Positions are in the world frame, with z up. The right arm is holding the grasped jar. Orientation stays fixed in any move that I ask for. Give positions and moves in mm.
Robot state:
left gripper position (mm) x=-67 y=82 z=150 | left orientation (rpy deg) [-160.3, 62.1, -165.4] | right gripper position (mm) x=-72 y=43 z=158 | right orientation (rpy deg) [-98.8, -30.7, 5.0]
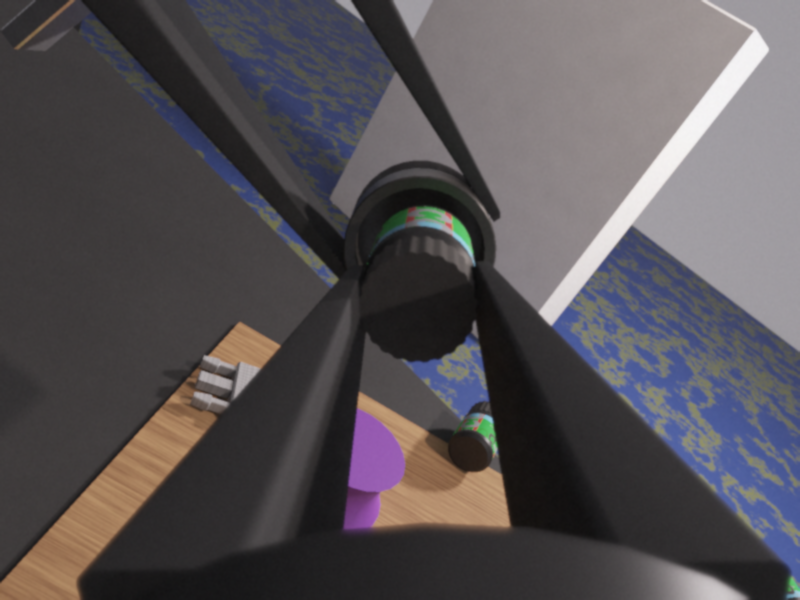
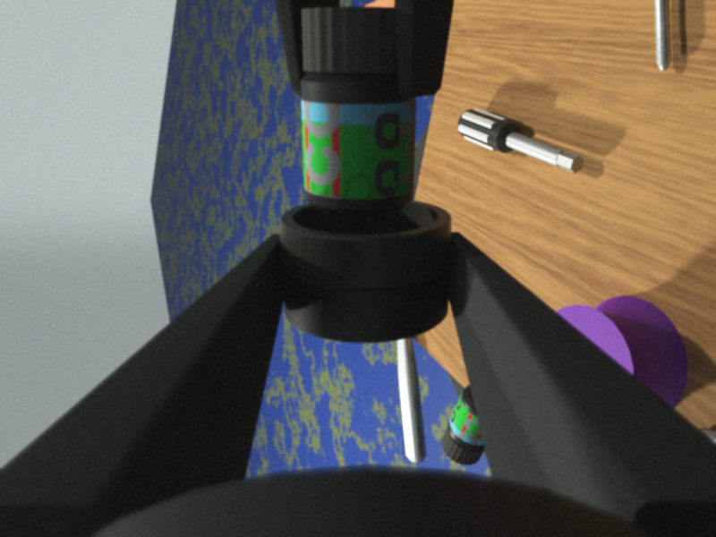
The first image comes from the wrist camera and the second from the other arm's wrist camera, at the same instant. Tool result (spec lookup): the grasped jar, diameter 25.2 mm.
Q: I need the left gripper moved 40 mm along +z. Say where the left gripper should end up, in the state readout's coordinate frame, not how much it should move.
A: x=-67 y=82 z=190
